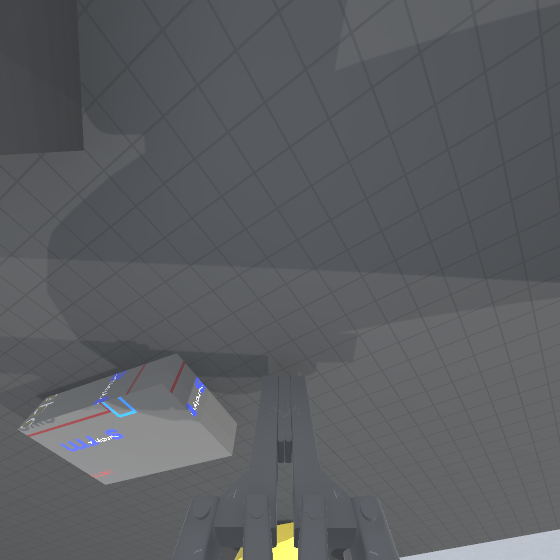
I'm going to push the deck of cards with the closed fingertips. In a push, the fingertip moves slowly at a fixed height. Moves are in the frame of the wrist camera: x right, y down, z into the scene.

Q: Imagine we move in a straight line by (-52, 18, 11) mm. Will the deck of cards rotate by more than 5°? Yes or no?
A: No
